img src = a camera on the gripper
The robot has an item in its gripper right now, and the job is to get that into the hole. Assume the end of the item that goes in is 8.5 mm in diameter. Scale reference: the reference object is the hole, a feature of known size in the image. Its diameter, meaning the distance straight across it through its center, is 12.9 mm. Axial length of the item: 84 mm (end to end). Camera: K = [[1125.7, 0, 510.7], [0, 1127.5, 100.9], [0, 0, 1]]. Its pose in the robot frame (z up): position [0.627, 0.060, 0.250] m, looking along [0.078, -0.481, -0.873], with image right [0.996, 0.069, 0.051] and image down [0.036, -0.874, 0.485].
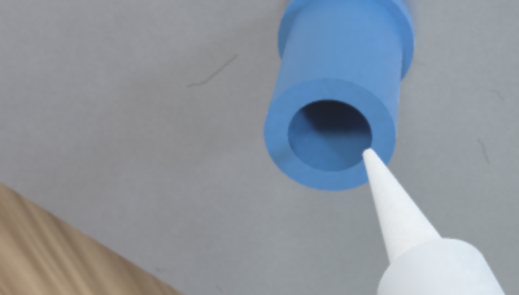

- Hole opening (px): (330, 136)

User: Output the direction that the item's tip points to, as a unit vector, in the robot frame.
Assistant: [-0.30, -0.01, -0.95]

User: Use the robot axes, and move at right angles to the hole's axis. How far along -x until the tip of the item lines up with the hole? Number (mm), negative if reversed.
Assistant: 6.6
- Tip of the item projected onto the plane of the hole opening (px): (373, 110)

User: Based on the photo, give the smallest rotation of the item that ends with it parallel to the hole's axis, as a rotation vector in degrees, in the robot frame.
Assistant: [1, -17, 0]

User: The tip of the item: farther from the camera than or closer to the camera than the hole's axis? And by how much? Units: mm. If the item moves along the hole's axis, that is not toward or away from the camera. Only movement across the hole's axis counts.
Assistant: Closer, 5.6 mm

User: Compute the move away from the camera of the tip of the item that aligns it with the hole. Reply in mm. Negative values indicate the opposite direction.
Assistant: 5.6
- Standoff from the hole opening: 12.7 mm

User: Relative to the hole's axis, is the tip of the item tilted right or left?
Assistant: Left

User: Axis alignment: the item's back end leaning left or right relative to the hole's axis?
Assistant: Right
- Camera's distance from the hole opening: 17.5 cm
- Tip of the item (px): (368, 154)
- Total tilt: 17 degrees
